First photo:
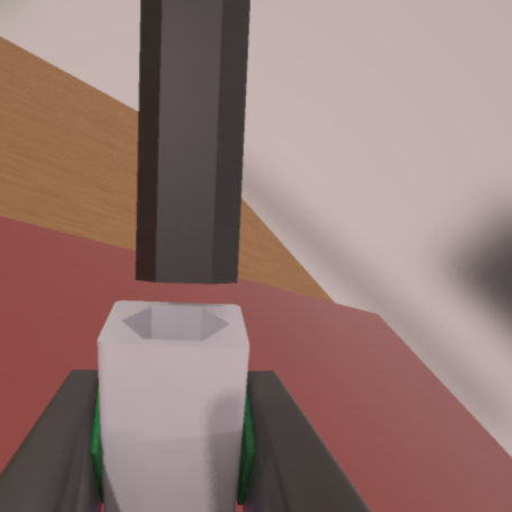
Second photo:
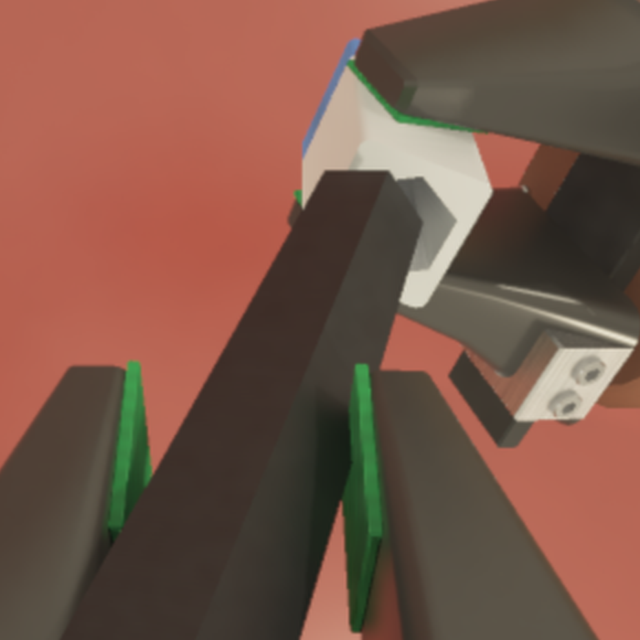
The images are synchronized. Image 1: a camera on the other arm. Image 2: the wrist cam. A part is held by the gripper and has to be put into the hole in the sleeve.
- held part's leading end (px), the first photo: (185, 281)
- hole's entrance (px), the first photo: (175, 321)
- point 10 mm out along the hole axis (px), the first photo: (176, 260)
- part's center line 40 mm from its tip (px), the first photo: (194, 24)
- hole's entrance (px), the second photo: (394, 228)
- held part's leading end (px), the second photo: (359, 221)
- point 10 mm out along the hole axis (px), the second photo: (400, 265)
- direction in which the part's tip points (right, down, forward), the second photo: [0.29, -0.48, 0.83]
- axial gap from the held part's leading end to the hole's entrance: 4.8 mm
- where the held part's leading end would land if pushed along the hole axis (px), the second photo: (357, 204)
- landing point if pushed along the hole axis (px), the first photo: (184, 309)
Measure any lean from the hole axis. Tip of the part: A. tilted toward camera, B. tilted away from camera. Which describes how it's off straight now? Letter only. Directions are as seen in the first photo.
A
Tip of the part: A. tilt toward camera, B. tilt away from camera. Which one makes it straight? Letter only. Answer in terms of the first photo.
B
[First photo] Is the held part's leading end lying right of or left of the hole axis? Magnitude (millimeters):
right, 1.5 mm
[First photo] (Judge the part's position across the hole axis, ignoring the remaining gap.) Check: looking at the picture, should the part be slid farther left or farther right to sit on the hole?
Farther left
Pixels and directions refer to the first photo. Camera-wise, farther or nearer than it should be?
Farther
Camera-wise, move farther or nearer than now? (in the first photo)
Nearer
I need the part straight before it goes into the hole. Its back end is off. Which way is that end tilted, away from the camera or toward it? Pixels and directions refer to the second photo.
Toward the camera.
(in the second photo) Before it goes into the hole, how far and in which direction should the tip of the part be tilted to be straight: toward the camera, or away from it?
7° toward the camera
